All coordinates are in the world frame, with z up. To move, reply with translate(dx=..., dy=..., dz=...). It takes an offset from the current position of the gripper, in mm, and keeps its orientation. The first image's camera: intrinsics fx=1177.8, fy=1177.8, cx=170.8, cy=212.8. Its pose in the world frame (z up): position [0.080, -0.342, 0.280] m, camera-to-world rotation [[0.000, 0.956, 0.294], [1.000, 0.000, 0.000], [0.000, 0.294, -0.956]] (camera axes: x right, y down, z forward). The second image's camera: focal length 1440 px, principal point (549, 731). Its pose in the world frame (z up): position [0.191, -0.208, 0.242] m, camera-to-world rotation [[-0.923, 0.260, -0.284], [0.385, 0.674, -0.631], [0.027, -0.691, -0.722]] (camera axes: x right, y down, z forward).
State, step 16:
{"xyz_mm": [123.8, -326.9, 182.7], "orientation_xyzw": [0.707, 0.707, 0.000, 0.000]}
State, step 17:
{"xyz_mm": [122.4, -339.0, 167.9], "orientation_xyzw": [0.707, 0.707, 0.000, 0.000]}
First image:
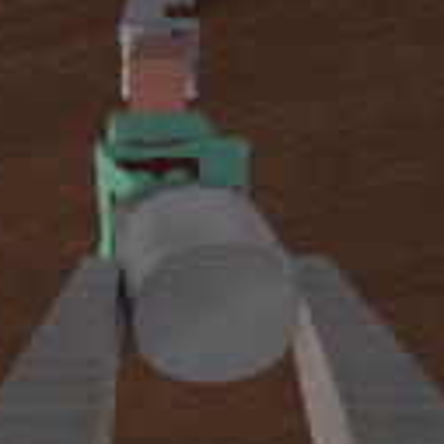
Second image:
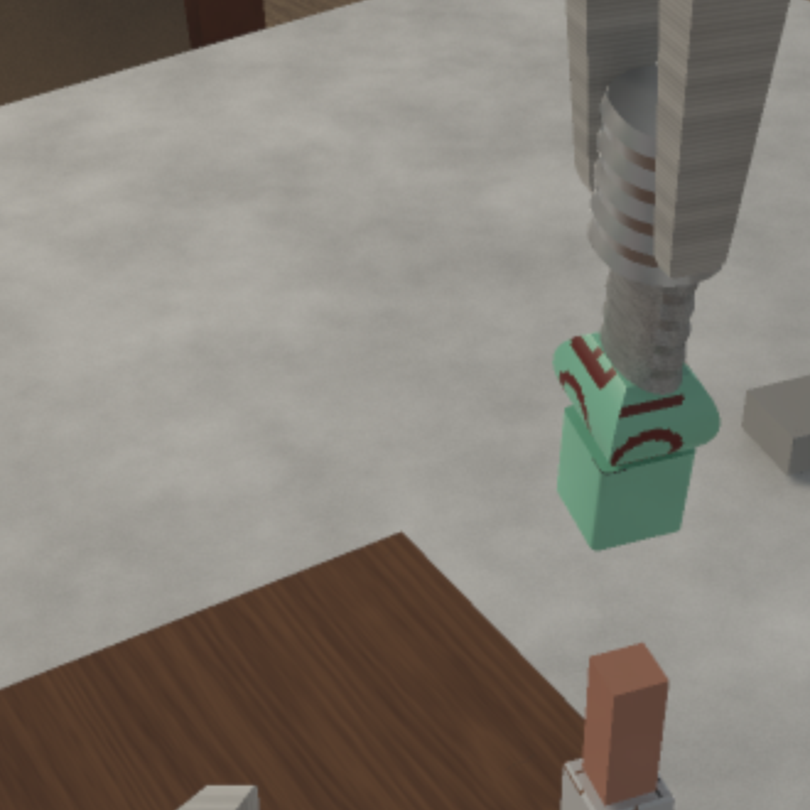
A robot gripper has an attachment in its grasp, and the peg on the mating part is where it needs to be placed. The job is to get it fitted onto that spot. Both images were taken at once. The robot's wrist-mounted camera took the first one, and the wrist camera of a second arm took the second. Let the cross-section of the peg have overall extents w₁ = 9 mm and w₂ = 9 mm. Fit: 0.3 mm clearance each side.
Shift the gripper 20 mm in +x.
translate(dx=20.0, dy=0.0, dz=0.0)
